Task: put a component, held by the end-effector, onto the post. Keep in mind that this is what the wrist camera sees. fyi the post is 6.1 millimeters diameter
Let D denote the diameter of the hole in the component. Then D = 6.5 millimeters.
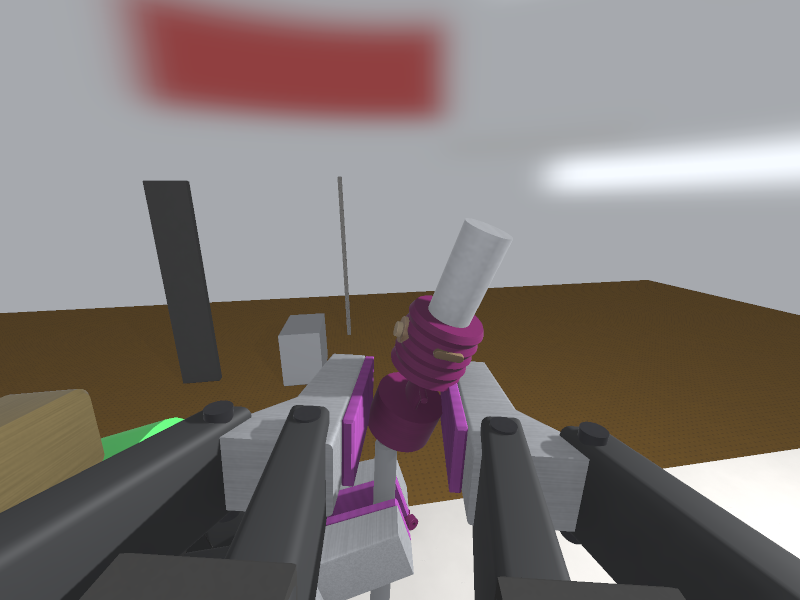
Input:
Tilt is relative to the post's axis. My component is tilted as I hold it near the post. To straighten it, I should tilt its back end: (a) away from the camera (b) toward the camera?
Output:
a
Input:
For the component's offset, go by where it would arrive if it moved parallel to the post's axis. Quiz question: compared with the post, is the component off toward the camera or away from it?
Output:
Toward it
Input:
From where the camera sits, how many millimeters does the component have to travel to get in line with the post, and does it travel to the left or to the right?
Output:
3.0 mm, to the left
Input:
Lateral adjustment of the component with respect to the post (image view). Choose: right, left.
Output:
Left
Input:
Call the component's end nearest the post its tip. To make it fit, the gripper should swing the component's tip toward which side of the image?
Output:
Right
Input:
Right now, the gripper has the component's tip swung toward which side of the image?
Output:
Left
